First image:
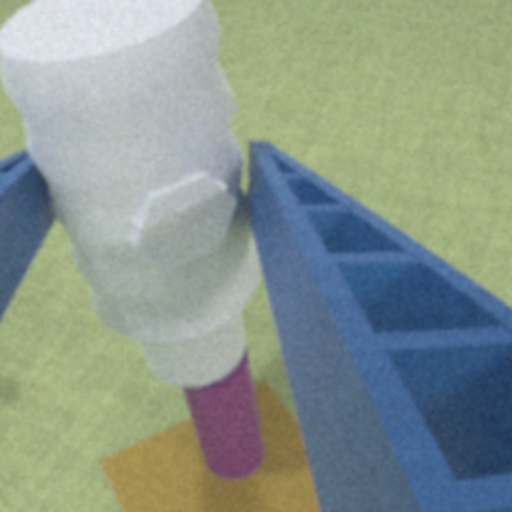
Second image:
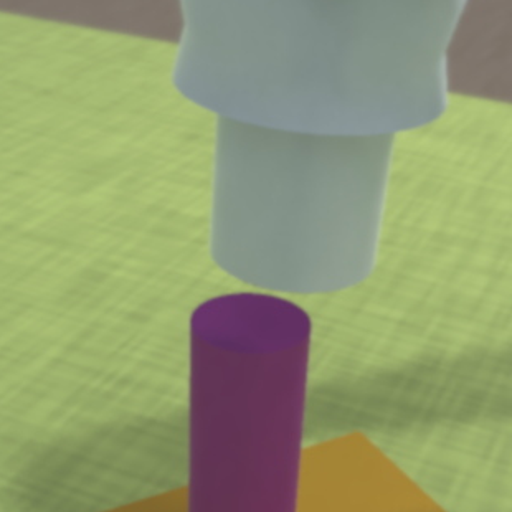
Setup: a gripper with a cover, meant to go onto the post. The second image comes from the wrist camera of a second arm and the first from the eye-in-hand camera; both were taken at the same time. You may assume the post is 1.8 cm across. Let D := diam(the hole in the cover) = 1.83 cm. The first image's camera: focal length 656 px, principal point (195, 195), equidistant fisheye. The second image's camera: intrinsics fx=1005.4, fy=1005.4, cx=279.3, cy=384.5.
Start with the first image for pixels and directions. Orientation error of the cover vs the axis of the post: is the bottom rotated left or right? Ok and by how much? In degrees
right, 1 degree

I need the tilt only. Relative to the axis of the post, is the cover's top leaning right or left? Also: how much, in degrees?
left, 1 degree

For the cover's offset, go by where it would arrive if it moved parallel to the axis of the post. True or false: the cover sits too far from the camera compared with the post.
False

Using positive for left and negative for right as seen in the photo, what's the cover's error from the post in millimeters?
+3.0 mm

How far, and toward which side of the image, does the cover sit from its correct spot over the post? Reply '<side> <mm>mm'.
left 3.0mm

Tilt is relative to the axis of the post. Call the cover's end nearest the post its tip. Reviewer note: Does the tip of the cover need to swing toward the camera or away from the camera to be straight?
The tip needs to swing 2° toward the camera.

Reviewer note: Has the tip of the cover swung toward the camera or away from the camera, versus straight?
The tip has swung 2° away from the camera.
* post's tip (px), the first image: (211, 358)
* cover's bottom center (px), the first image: (194, 344)
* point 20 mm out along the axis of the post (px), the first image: (198, 304)
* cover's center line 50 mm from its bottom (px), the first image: (143, 170)
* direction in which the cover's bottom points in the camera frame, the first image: [0.18, 0.76, 0.62]
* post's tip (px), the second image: (250, 321)
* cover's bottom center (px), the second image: (292, 253)
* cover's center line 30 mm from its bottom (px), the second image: (315, 35)
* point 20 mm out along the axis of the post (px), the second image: (256, 194)
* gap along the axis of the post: 12.2 mm
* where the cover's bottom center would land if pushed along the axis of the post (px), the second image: (286, 329)
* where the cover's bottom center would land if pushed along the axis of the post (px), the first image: (203, 376)
